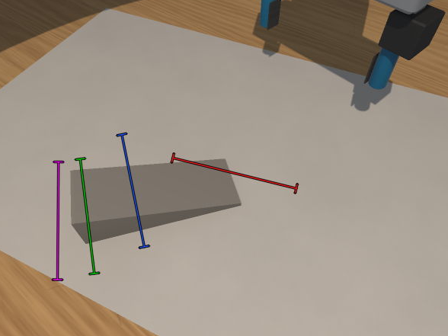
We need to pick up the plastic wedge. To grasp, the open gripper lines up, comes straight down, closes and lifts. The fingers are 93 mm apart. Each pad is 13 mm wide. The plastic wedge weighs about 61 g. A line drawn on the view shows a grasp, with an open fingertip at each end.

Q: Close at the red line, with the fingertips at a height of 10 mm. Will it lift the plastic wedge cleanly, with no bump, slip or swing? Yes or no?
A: No
